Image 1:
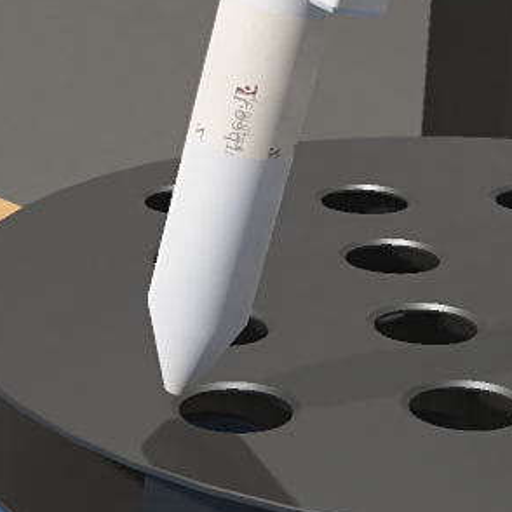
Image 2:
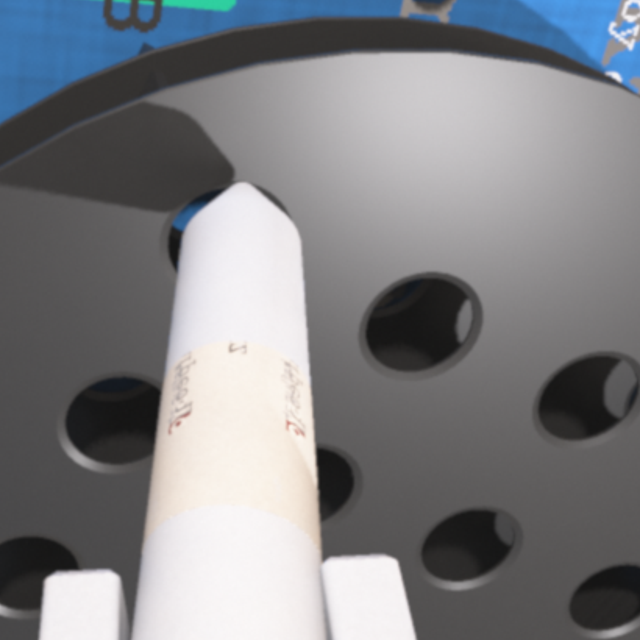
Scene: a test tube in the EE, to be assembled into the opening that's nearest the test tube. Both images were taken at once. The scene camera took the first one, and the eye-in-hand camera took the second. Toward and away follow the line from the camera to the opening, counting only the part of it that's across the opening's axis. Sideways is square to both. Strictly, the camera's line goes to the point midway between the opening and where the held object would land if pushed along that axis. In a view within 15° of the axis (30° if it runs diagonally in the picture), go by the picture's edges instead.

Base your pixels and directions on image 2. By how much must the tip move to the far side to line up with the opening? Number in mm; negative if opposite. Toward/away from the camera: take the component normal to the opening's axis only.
13.2

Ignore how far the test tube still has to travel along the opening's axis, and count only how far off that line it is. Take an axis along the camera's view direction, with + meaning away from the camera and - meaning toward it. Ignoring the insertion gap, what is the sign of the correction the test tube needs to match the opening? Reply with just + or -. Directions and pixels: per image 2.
+

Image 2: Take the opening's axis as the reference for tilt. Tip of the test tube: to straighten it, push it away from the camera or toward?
Away

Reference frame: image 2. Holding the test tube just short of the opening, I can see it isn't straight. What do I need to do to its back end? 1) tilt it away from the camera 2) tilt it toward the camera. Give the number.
2

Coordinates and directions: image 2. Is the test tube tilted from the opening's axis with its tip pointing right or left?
right

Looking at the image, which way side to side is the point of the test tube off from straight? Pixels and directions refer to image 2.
Right

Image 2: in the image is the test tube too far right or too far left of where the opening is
too far right

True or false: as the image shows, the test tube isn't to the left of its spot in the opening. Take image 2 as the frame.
True

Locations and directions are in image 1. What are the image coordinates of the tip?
(177, 389)

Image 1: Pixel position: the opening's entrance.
(235, 406)

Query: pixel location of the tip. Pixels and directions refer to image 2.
(242, 194)

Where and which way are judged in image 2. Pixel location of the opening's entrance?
(227, 244)

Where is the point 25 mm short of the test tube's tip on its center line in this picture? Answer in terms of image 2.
(240, 263)

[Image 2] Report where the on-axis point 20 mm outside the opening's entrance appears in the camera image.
(243, 288)

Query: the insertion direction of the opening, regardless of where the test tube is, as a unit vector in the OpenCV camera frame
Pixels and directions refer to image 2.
[-0.10, -0.43, 0.90]

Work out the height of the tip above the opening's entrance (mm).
6.7

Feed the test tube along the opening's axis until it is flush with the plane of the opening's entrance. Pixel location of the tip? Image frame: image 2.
(236, 181)

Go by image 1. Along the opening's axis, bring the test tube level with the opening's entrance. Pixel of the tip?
(176, 416)

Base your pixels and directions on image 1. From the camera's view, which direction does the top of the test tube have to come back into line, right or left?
Left

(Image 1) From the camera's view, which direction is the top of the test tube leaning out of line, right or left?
Right
